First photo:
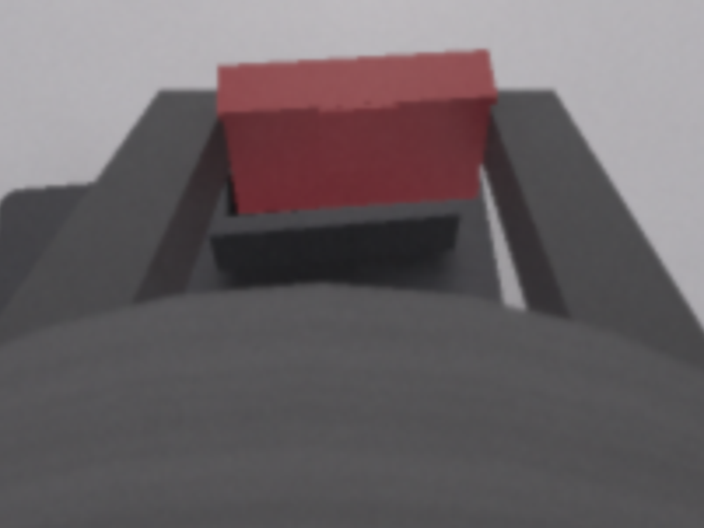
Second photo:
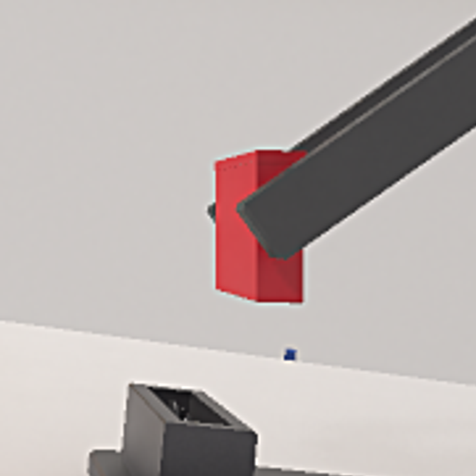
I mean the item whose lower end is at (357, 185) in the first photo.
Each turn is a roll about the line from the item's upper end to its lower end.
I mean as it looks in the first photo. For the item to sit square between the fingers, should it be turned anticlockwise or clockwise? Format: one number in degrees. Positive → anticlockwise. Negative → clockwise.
-5

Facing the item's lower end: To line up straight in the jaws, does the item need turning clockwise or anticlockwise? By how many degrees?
anticlockwise, 5 degrees

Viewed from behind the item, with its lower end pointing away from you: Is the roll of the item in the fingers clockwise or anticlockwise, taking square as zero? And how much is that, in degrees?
anticlockwise, 5 degrees

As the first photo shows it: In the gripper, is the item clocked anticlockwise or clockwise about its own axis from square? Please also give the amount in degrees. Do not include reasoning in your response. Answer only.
anticlockwise, 5 degrees
